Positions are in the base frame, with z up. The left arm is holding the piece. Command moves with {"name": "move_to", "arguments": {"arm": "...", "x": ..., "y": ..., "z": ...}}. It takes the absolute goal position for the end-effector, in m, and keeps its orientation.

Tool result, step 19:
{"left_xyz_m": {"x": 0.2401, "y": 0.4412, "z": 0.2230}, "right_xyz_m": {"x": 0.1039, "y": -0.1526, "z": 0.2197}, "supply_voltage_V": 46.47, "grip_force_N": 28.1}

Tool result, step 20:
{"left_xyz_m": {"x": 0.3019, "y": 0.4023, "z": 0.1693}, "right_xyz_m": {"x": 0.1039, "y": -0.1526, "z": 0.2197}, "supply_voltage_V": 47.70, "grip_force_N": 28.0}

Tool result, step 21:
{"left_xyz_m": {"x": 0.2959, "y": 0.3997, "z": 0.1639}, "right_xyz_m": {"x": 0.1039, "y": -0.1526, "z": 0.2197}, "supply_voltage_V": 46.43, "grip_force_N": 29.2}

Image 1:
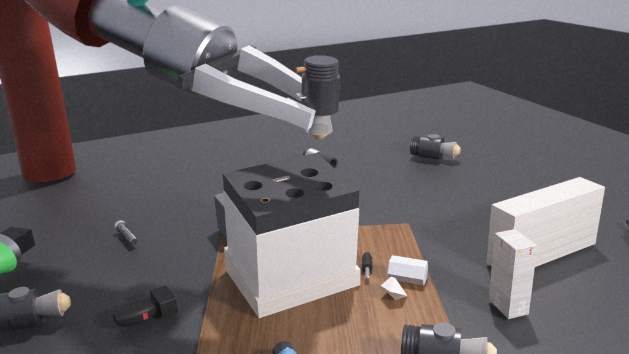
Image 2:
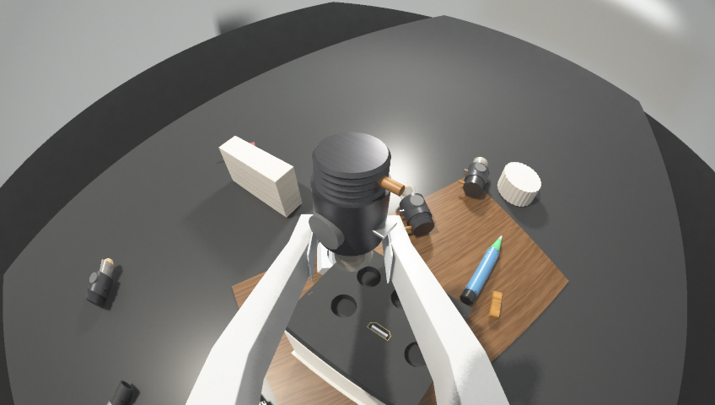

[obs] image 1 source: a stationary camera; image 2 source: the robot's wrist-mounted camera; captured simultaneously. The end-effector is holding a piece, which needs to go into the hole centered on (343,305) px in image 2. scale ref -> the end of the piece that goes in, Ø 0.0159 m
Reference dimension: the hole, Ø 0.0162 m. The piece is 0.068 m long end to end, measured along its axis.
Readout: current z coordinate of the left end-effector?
0.1639 m
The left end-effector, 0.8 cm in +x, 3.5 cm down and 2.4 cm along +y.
{"name": "move_to", "arguments": {"arm": "left", "x": 0.3039, "y": 0.4237, "z": 0.1289}}
